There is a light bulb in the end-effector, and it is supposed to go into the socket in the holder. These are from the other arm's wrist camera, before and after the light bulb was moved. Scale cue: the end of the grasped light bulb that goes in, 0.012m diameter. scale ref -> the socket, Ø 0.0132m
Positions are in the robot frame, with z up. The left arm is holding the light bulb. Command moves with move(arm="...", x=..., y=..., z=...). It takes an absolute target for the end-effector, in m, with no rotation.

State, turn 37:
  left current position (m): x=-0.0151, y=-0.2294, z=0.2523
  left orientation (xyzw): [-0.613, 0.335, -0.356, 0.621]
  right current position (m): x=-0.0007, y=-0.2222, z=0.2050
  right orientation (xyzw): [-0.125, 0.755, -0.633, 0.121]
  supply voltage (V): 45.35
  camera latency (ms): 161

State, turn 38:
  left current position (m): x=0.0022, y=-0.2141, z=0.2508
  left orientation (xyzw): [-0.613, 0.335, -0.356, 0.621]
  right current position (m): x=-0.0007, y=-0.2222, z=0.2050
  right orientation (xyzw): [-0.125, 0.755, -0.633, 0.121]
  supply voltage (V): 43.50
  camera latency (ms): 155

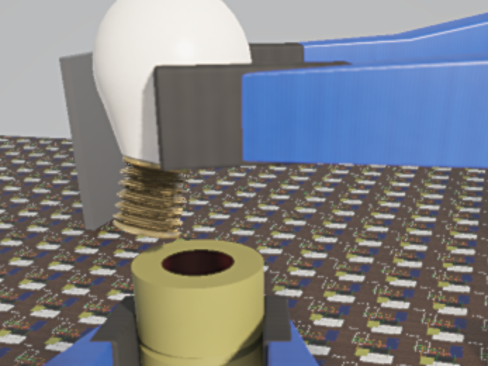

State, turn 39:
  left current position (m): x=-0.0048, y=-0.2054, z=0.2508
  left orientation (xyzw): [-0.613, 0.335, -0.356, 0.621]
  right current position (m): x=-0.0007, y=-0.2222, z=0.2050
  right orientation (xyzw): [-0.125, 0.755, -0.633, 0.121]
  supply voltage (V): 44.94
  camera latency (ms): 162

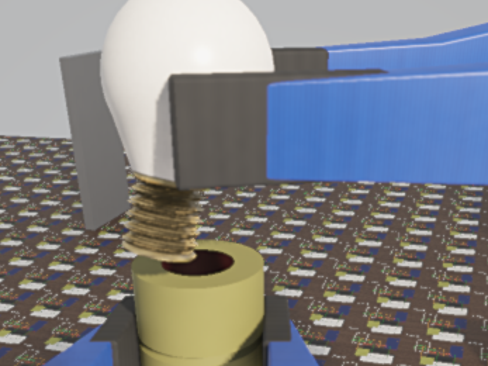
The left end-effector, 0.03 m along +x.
move(arm="left", x=0.0252, y=-0.2054, z=0.2508)
